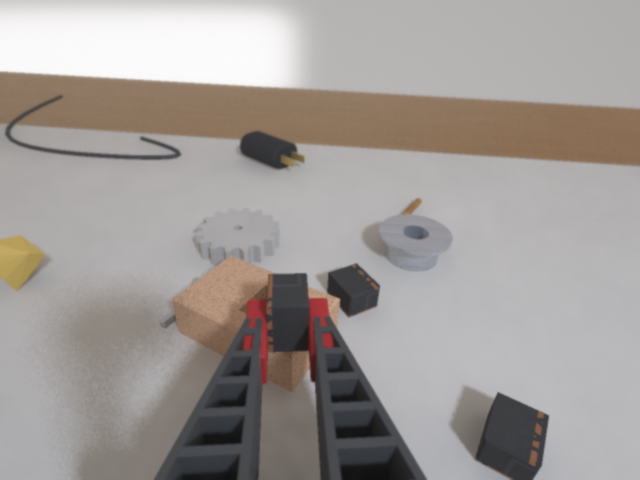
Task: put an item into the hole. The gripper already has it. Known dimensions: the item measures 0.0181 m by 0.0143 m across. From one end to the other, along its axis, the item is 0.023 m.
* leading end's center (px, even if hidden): (288, 334)
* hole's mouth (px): (267, 303)
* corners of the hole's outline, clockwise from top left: (238, 310), (265, 284), (294, 297), (268, 324)
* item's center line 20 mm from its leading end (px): (287, 294)
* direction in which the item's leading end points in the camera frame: [-0.04, 0.83, 0.55]
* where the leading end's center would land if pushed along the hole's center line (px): (288, 349)
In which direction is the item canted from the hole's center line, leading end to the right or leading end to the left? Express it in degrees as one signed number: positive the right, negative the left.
0
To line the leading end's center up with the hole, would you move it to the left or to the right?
left
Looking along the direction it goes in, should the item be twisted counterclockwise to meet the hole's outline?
No.
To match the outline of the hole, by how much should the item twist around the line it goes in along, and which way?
Clockwise, 34°.
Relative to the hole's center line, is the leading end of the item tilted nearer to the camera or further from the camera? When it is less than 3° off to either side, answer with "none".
none
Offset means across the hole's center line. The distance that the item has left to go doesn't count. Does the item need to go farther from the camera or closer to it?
Farther from the camera, by 27.2 mm.
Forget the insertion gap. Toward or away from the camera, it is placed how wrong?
Too much toward the camera
